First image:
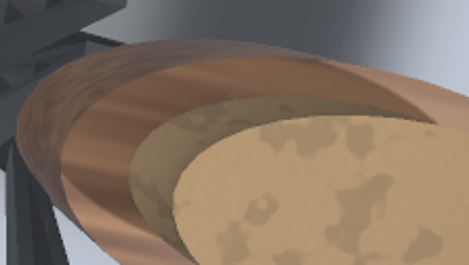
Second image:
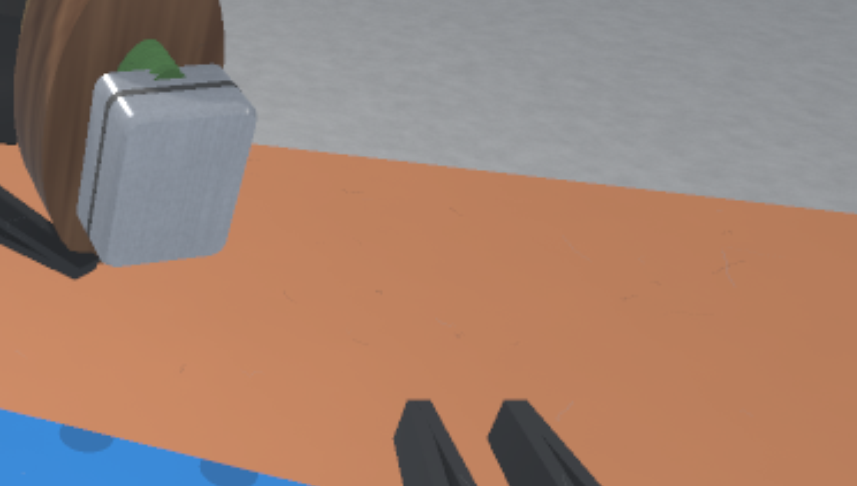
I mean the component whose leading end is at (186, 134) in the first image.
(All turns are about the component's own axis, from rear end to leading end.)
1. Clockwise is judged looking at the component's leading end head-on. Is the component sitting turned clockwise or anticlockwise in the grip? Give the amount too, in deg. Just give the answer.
anticlockwise, 12 degrees
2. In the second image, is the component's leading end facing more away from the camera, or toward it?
toward
